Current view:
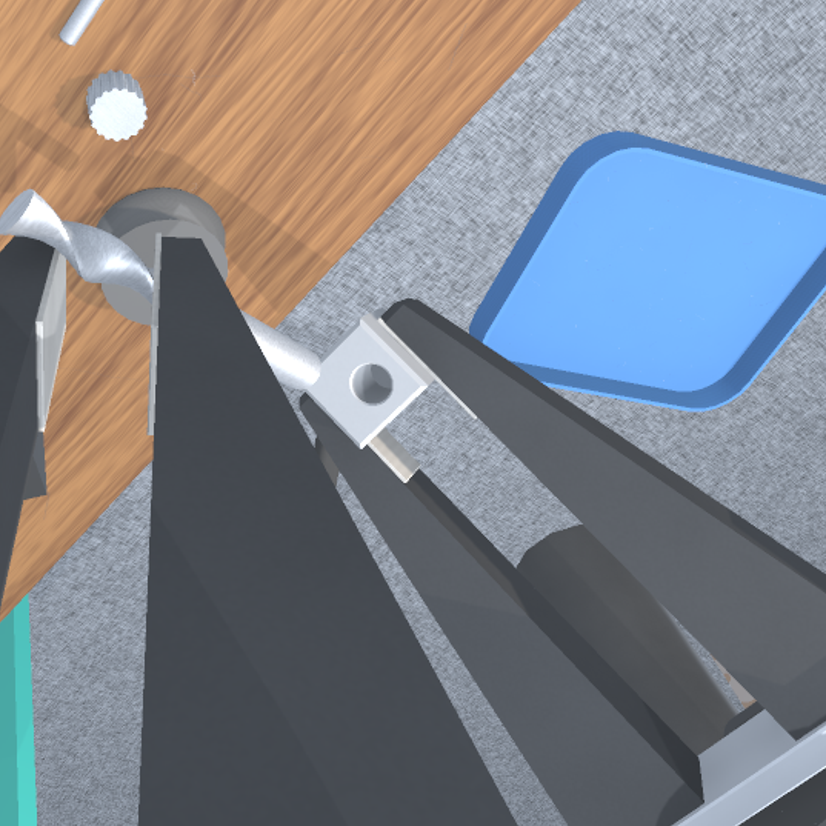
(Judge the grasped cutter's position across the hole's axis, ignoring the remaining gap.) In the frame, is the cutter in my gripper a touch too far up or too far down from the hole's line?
up

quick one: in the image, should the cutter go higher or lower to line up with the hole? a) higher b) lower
b

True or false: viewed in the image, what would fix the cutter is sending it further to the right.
True

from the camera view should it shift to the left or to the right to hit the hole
to the right

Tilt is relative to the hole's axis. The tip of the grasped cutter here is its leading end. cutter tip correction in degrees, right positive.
-16

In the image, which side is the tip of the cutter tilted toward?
Right

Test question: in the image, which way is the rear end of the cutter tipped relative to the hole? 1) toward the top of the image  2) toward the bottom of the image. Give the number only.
1
